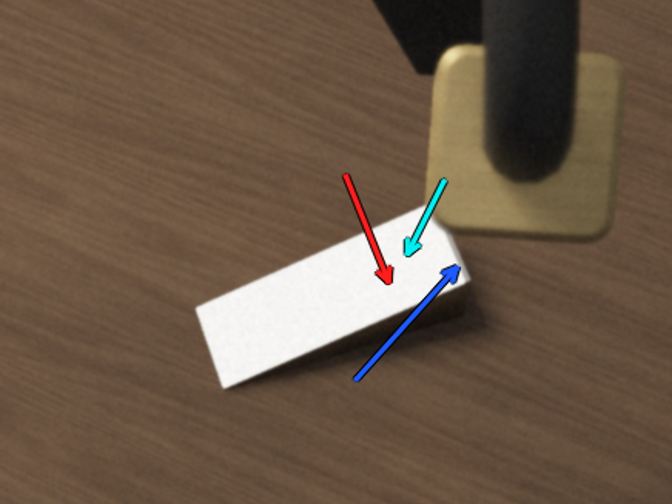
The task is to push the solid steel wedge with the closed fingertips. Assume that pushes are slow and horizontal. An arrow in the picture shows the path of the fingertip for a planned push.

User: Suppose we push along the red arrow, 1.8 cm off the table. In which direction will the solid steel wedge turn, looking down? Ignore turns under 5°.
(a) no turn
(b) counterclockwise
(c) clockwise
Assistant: c

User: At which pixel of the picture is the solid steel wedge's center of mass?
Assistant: [362, 292]

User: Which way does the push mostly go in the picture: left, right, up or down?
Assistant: down

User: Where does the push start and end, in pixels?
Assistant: From [345, 175] to [388, 281]
